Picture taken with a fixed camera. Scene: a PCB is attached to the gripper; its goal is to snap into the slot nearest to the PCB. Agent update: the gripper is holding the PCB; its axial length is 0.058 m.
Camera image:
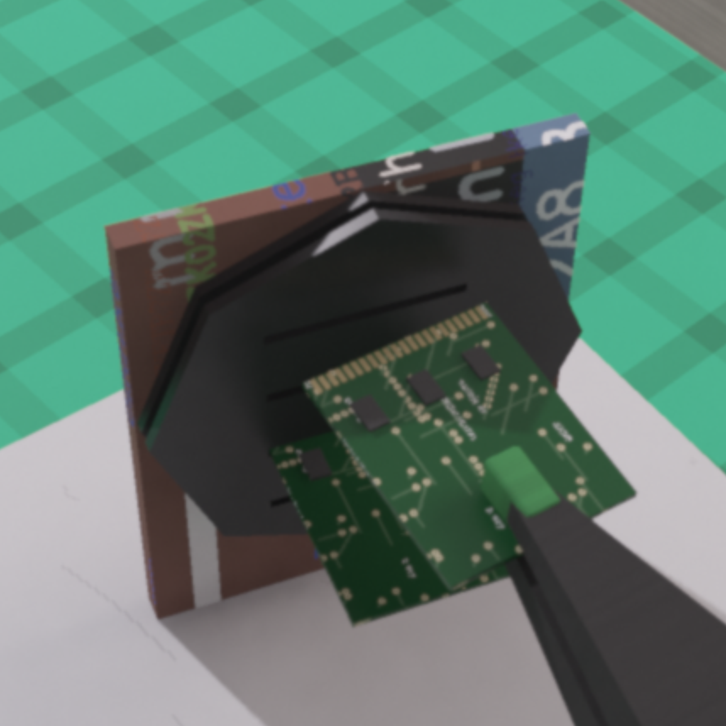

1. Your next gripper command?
Swing the PCB's rear end 7 degrees left and 9 degrees to the near side, pivoting on its leading end. Move the PCB 2 mm left and 1 mm to the near side. Then slide it straight in.
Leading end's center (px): (395, 343)
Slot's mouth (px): (367, 313)
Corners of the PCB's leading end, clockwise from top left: (304, 382), (484, 302), (483, 307), (304, 386)
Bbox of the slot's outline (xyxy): [264, 283, 467, 345]
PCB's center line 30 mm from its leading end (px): (471, 442)
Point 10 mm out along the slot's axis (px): (384, 344)
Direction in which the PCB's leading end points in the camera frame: [-0.56, -0.72, 0.41]
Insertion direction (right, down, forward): [-0.42, -0.71, 0.56]
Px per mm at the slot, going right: 4.6
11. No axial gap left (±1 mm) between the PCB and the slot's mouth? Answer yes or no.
No
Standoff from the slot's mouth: 11 mm
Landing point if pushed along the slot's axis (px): (377, 310)
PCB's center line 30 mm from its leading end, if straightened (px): (450, 442)
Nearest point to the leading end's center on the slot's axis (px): (385, 347)
